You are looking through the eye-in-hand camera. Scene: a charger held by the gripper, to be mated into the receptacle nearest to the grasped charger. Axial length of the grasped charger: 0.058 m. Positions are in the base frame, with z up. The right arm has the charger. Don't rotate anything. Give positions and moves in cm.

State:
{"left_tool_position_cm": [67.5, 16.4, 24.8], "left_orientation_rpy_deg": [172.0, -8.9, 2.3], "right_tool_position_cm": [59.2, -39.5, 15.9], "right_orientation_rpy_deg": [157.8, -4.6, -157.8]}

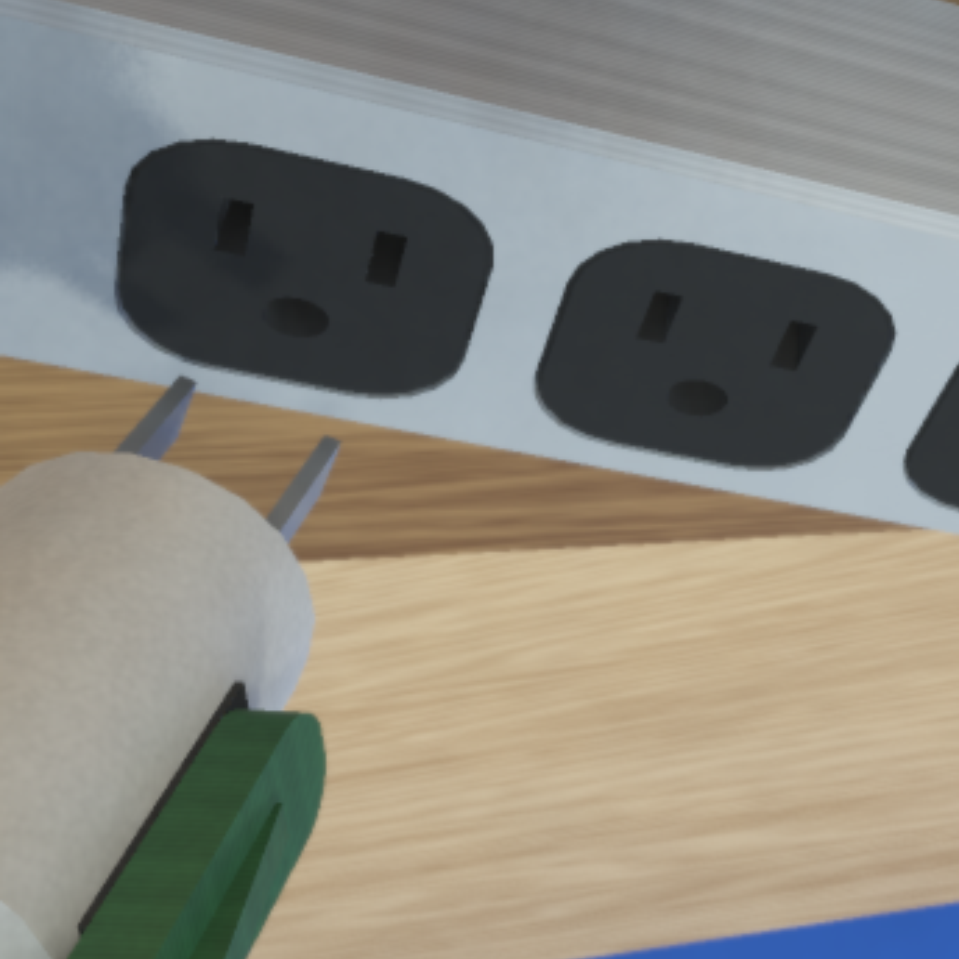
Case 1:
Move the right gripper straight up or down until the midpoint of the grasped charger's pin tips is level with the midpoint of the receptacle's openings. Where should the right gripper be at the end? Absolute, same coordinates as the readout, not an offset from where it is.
[59.2, -39.5, 14.4]
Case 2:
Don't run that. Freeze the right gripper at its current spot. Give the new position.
[59.2, -39.5, 15.9]
